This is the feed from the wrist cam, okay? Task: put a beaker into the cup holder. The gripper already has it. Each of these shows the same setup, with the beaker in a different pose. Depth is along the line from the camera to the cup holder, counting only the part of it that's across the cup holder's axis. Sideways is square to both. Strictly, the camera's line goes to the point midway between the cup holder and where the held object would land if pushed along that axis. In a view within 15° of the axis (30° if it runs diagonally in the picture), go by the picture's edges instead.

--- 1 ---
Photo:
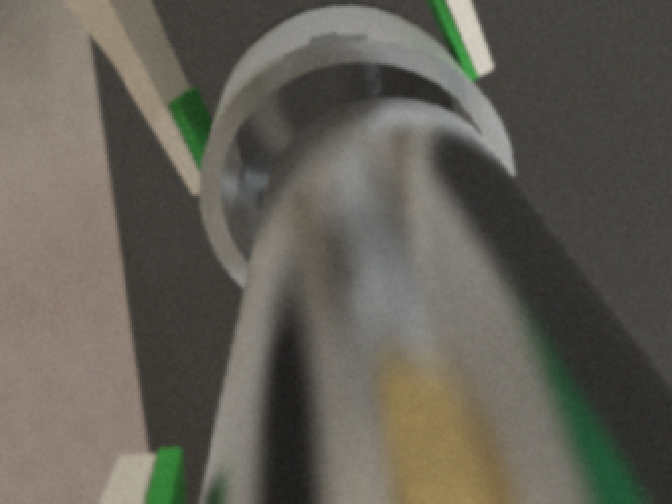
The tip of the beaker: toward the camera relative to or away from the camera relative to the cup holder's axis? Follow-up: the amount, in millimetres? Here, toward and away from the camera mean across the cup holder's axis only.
away, 2.1 mm

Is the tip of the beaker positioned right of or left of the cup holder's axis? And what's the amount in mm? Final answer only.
right, 4.3 mm

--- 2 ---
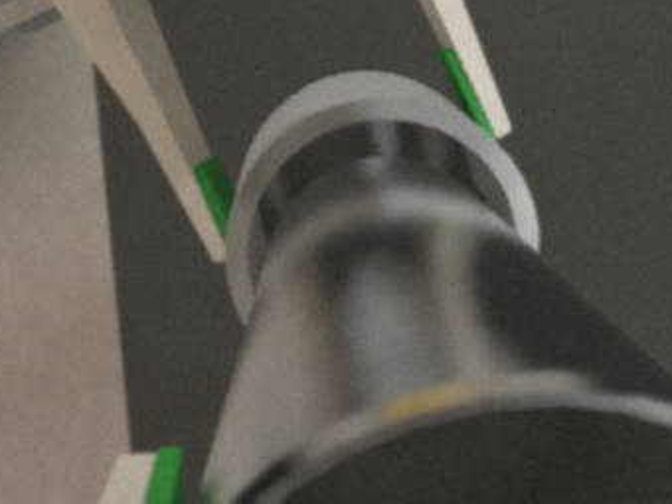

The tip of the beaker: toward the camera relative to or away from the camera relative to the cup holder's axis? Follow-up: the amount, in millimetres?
away, 3.4 mm

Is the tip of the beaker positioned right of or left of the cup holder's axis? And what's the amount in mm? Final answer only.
left, 1.0 mm

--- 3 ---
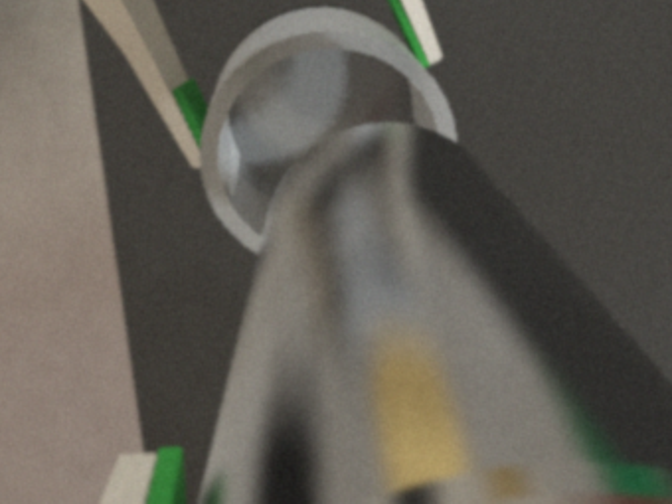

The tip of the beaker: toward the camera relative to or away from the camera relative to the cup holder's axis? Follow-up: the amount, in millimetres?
away, 4.9 mm

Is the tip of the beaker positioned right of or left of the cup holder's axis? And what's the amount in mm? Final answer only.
right, 7.1 mm

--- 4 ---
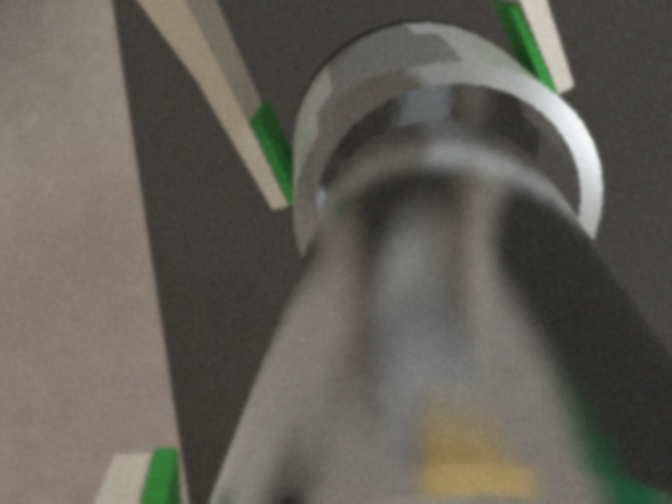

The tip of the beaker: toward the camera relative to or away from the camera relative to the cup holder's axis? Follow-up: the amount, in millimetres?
away, 0.8 mm

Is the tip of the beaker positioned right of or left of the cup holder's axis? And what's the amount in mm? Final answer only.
left, 3.1 mm

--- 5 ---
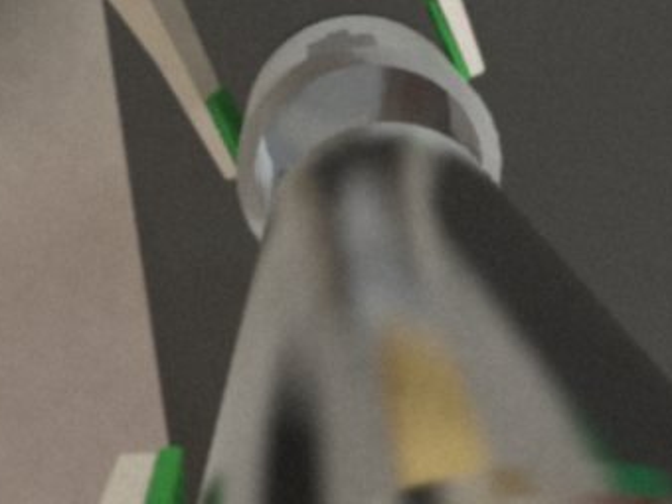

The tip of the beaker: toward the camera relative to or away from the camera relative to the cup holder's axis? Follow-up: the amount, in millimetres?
0.0 mm

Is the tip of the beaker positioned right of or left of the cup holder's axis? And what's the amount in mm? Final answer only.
0.0 mm

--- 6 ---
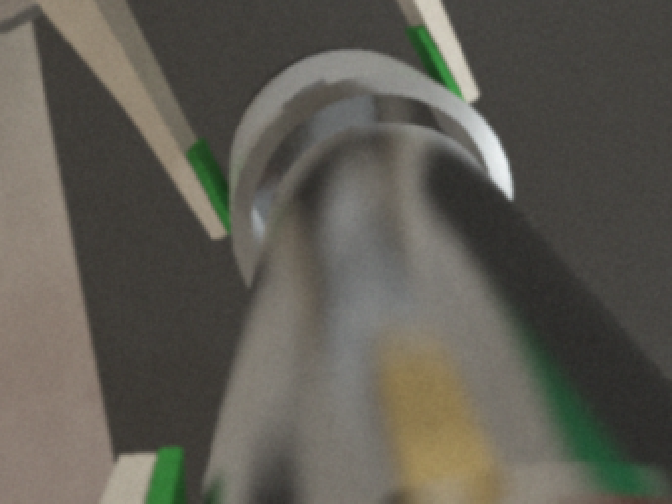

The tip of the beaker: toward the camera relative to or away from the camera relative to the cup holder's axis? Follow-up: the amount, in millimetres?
toward, 2.4 mm

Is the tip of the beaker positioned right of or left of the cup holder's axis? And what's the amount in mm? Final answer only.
left, 0.4 mm

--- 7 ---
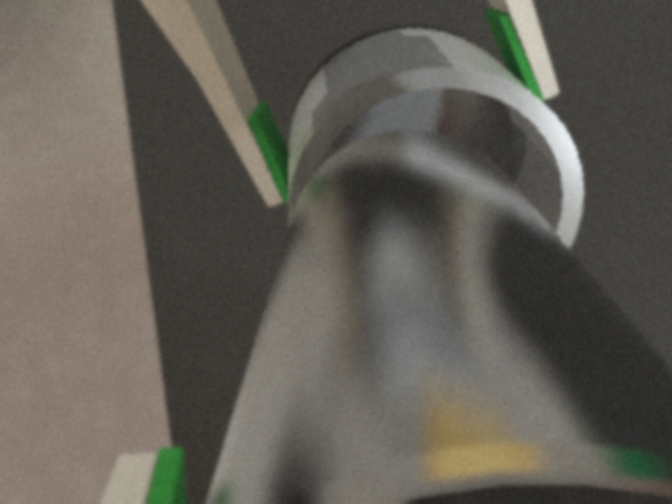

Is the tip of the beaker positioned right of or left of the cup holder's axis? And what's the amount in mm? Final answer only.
left, 7.4 mm

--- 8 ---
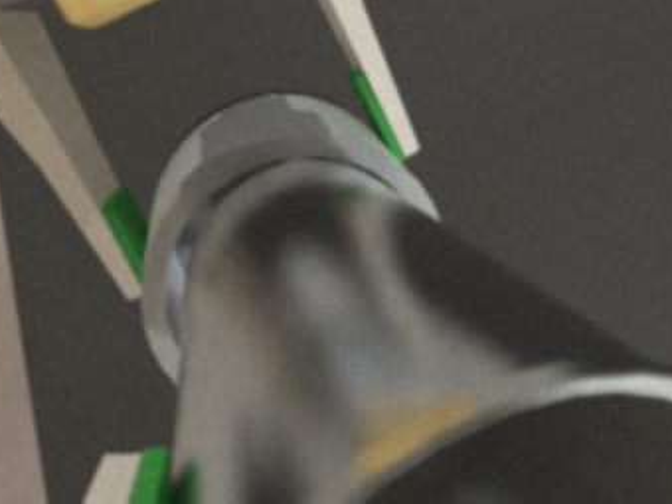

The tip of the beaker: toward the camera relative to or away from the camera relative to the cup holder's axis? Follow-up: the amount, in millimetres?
toward, 3.3 mm

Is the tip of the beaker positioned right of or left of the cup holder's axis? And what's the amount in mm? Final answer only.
right, 1.2 mm
